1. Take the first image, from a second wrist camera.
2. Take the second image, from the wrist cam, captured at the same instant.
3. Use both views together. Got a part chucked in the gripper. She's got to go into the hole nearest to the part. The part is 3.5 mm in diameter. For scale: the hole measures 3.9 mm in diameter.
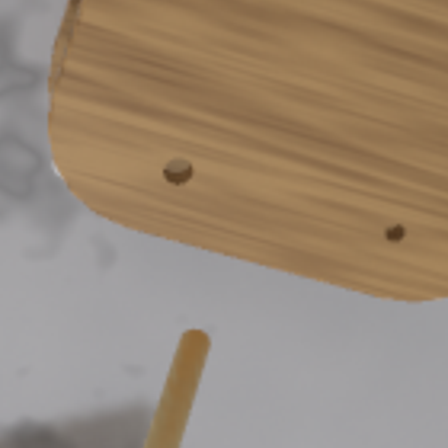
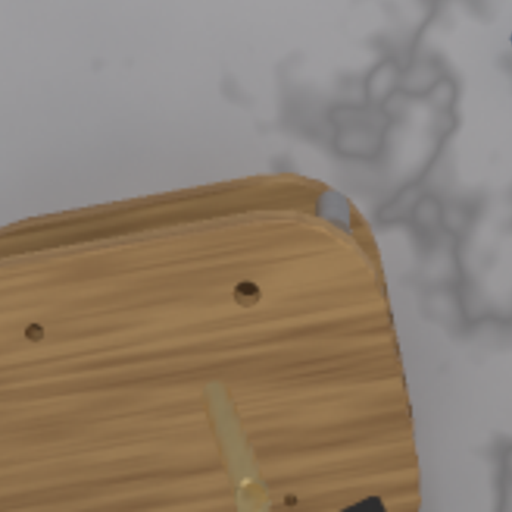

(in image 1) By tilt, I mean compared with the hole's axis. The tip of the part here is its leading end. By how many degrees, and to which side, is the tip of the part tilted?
14° to the right

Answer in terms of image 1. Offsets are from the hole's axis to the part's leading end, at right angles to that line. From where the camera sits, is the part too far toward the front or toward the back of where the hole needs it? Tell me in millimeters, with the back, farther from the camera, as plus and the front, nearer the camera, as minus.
+4.5 mm

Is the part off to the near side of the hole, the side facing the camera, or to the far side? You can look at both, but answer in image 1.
far

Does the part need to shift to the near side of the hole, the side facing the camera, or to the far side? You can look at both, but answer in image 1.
near

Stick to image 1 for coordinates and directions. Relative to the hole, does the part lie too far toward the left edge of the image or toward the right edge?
It lies too far toward the left edge.

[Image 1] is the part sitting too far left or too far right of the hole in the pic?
too far left
